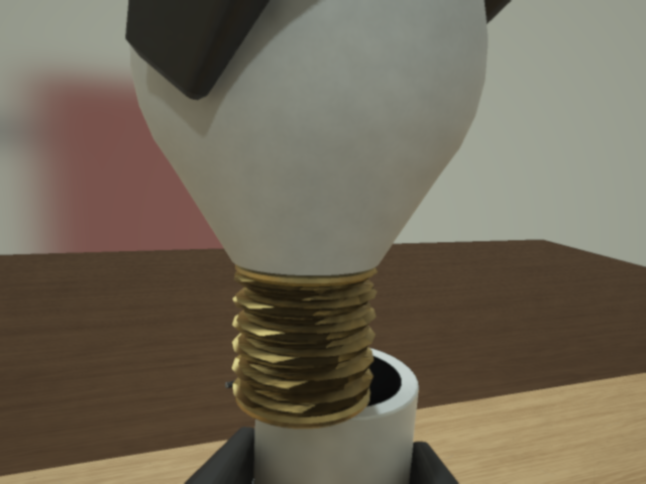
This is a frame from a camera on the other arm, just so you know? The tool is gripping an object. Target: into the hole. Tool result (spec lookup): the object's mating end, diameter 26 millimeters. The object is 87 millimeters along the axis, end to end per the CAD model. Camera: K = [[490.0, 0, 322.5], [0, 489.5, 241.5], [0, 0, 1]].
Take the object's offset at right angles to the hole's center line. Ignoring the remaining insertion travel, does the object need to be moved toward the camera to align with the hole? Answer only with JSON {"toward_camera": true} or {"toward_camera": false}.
{"toward_camera": false}
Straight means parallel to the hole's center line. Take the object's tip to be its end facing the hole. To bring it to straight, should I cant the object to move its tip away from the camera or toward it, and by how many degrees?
Tip away from the camera, 3°
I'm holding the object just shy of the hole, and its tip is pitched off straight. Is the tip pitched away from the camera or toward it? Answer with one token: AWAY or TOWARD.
TOWARD
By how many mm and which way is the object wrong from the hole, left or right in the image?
6.6 mm left
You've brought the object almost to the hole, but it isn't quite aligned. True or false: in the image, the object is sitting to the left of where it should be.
True
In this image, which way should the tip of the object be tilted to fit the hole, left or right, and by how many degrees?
Left, 2 degrees
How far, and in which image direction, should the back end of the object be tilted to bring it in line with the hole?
2° to the right
